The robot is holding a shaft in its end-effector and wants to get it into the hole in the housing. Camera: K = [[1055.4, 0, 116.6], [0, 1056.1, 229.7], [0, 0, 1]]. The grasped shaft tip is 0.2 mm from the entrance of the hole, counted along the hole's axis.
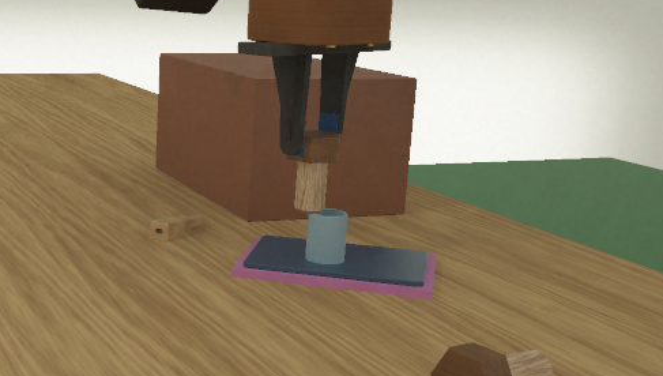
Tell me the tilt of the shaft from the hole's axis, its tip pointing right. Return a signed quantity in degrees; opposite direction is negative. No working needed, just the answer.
0
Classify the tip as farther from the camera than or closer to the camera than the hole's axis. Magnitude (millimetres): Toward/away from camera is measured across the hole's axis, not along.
Unclear from this view: probably between 7.0 mm closer and 8.0 mm farther. I'd look again from closer, or from another side.
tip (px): (309, 209)
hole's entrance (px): (328, 212)
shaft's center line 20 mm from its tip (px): (311, 175)
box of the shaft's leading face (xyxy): [296, 207, 321, 212]
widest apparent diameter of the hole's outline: 31 px
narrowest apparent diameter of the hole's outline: 7 px
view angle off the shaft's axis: 77°
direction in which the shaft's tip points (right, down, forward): [-0.03, 0.97, 0.25]
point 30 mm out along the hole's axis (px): (332, 160)
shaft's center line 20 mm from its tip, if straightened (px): (311, 175)
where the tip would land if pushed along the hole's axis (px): (309, 210)
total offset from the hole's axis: 11.0 mm
